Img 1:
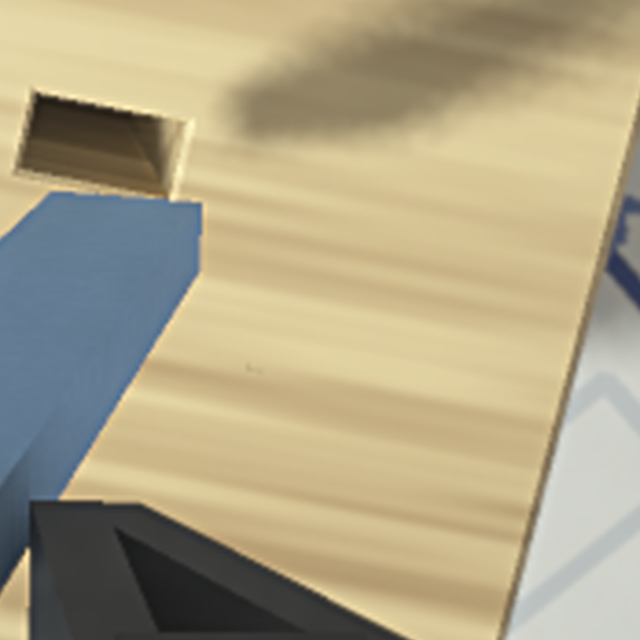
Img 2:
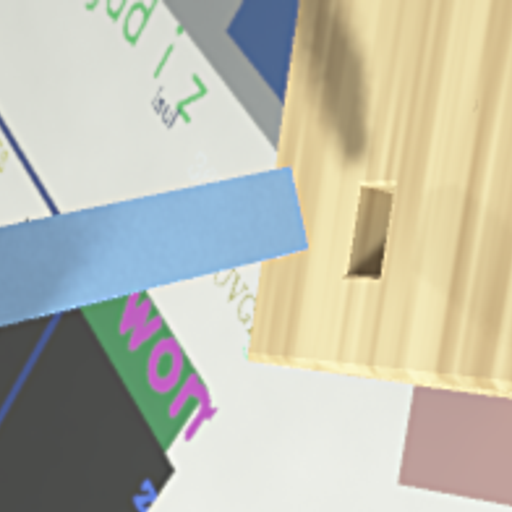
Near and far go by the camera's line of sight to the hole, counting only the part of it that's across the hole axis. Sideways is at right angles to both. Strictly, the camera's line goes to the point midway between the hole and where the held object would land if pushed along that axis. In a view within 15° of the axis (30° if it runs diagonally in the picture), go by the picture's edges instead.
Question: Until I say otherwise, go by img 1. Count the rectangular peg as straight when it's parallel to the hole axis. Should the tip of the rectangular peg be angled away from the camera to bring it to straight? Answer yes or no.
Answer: no
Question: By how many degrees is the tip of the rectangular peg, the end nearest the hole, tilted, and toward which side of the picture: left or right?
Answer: 15° to the right
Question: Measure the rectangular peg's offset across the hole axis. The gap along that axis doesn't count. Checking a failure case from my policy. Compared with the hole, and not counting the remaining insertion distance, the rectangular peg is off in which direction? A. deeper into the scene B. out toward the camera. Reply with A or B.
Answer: A
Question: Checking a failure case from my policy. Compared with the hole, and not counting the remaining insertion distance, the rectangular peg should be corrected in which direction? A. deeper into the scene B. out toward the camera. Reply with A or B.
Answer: B
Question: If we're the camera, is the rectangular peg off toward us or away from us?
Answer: away from us
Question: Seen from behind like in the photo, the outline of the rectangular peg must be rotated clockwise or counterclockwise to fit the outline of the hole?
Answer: clockwise
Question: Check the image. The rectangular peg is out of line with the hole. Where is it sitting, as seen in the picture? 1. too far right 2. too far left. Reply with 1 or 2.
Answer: 2
